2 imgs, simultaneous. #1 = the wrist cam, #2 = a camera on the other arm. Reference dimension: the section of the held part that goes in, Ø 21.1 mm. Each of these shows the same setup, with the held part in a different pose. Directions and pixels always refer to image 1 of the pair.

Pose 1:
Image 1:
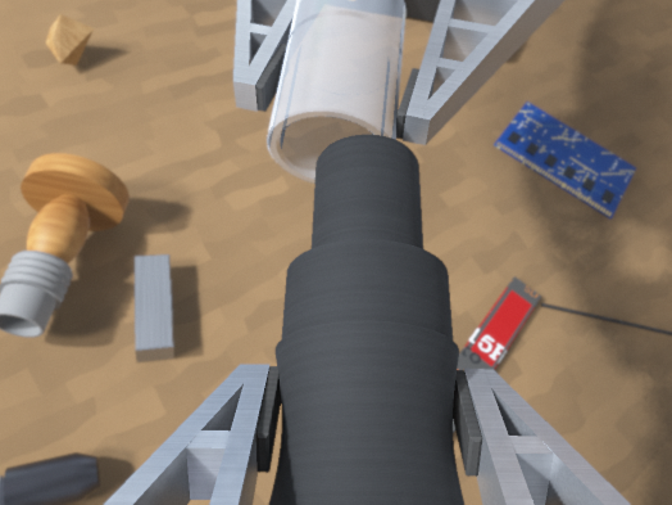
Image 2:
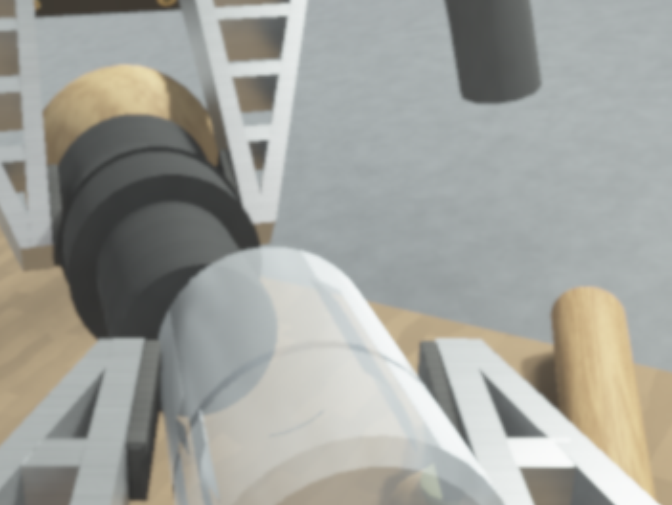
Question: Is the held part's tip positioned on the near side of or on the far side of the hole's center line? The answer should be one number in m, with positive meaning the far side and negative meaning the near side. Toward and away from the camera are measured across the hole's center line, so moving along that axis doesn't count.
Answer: -0.0012
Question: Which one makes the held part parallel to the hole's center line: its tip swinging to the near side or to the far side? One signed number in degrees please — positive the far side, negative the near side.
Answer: 0
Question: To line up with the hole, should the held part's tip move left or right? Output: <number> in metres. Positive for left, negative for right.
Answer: 0.0079
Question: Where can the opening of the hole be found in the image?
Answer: [330, 152]

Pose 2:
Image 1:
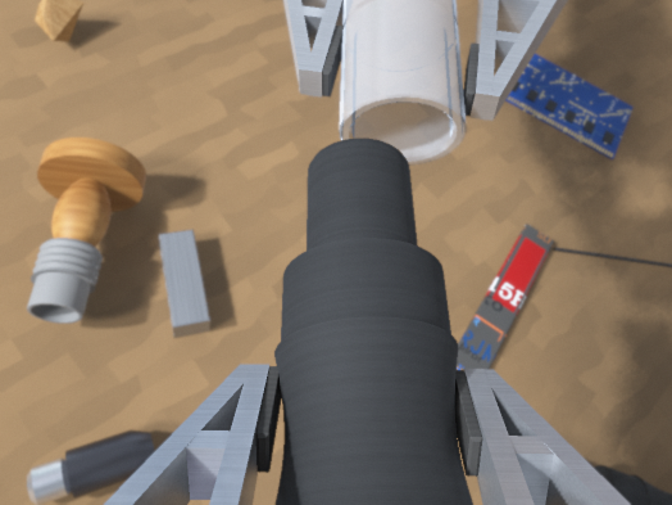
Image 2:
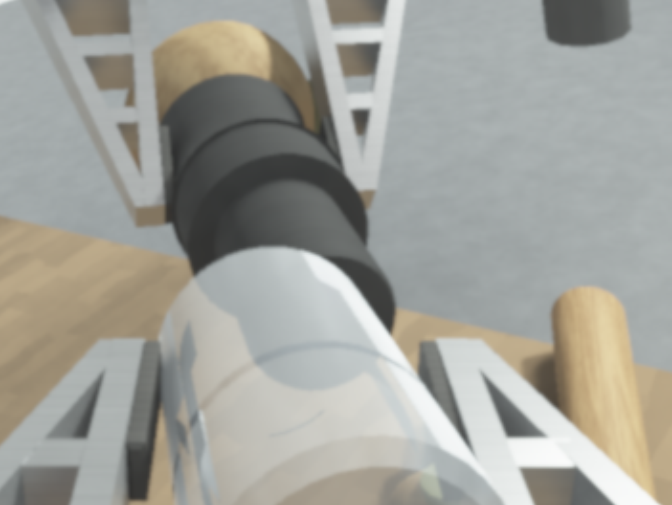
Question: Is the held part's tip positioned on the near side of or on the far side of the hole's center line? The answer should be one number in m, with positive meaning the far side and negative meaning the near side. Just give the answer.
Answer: 0.0005
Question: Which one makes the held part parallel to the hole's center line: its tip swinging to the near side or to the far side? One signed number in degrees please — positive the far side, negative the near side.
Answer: -7
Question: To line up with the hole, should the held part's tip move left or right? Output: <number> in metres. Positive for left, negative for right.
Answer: -0.0092
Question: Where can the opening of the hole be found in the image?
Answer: [402, 134]
